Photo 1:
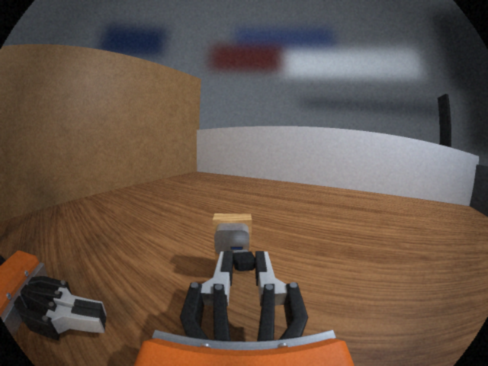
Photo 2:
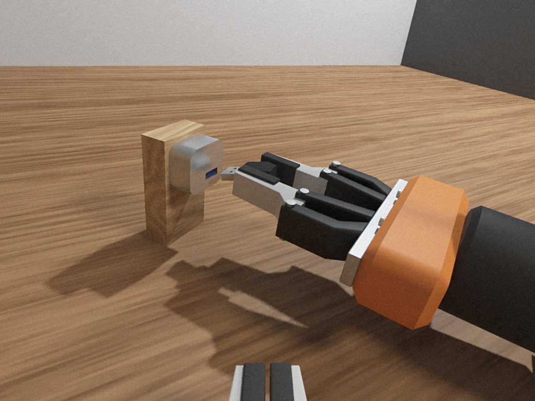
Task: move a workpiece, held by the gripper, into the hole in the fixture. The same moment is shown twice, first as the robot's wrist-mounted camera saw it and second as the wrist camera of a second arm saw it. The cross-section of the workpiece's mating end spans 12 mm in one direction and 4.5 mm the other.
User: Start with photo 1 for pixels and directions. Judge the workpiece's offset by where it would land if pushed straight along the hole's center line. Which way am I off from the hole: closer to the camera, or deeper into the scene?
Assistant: Closer to the camera.

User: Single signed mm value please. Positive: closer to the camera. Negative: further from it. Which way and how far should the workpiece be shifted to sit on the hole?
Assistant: -1.0

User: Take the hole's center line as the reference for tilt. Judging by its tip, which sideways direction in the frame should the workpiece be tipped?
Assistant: Right

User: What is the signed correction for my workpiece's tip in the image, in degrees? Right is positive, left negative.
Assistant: 7°

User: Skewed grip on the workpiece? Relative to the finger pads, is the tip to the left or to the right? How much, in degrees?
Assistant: Left, 9°

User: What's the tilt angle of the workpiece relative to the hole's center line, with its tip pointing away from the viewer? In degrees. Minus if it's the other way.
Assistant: +14
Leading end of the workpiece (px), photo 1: (240,252)
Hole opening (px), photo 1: (236,248)
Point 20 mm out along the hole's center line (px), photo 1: (236,261)
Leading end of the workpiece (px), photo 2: (225,173)
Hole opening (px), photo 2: (211,173)
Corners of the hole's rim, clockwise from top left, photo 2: (205,173), (217,166), (217,173), (205,180)
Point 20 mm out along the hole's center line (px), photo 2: (240,183)
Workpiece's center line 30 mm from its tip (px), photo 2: (272,173)
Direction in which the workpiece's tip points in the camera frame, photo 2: [-0.93, -0.03, 0.37]
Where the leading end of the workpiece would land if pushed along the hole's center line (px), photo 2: (214,170)
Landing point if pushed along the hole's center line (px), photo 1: (240,247)

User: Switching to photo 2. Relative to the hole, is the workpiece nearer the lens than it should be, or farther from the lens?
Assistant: Farther
